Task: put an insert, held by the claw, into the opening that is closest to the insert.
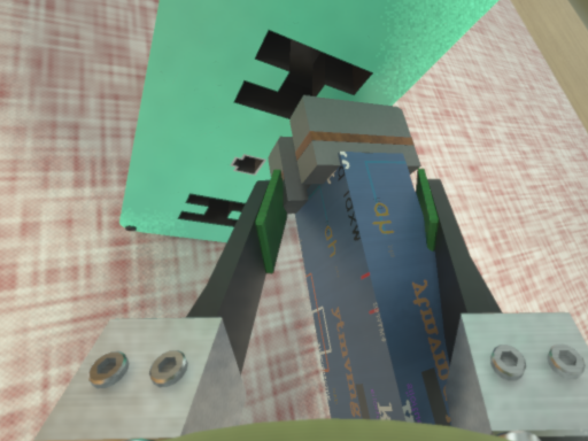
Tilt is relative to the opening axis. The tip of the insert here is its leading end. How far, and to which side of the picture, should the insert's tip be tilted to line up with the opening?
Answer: 11.0° to the right

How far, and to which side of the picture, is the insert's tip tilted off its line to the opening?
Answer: 11.0° to the left

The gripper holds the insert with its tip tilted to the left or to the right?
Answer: The tip is tilted to the left.

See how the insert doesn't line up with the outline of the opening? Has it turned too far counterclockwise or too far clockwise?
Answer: counterclockwise

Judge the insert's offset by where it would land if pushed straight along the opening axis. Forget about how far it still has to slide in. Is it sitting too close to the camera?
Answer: No

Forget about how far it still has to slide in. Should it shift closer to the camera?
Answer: Yes

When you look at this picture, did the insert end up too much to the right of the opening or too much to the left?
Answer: right

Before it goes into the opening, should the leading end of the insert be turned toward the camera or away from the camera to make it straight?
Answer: away

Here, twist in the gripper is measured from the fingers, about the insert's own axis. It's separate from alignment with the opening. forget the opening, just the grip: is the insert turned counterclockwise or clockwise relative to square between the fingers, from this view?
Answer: clockwise

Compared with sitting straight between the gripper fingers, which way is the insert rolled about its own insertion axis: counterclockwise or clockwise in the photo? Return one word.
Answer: clockwise
